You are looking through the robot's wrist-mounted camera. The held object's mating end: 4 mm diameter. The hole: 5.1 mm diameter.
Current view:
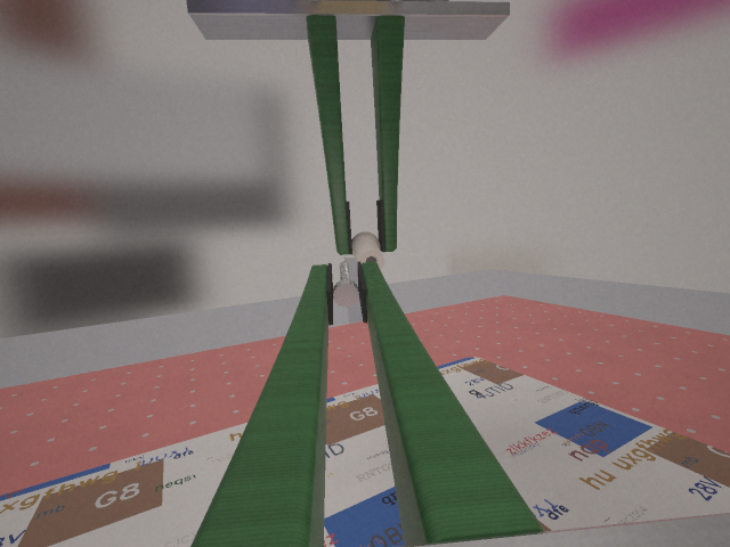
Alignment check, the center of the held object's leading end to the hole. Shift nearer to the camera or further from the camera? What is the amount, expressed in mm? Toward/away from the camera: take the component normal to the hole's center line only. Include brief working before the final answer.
Tip at (344, 265), hole at (371, 262)
Gap along the axis ≈ 4.7 mm
Pushed straight in, it lands at (343, 261)
Its miss has a component of 9.7 px nearer to the camera
Scale that way ≈ 2.08 px/mm
Offset = 9.7 / 2.08 = 4.7 mm
So: further, 4.7 mm

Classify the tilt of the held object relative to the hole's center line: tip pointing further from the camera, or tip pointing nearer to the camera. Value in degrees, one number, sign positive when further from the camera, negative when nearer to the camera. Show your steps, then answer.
Tip at (344, 265)
20 mm back along its center line: (345, 284)
If it were straight, that would be at (348, 284)
The difference has a component of 0.8 px nearer to the camera
At about 2.38 px/mm, that's 0.8 / 2.38 = 0.3 mm
Its rear end leans asin(0.3 / 20) = 1° that way, so its tip points further from the camera
So: 1

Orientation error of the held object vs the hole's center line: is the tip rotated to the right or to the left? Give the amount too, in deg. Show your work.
Tip at (344, 265)
20 mm back along its center line: (345, 284)
If it were straight, that would be at (348, 284)
The difference has a component of 2.7 px to the left
At about 2.63 px/mm, that's 2.7 / 2.63 = 1.0 mm
Its rear end leans asin(1.0 / 20) = 3° that way, so its tip points to the right
So: right, 3 degrees
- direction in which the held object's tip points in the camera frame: [-0.08, -0.39, 0.92]
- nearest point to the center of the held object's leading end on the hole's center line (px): (373, 266)
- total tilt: 3 degrees
